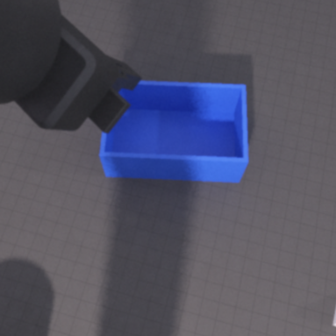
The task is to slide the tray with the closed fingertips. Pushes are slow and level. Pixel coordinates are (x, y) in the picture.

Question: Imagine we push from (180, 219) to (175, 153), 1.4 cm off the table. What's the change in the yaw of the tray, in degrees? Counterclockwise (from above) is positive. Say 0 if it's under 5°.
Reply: 0
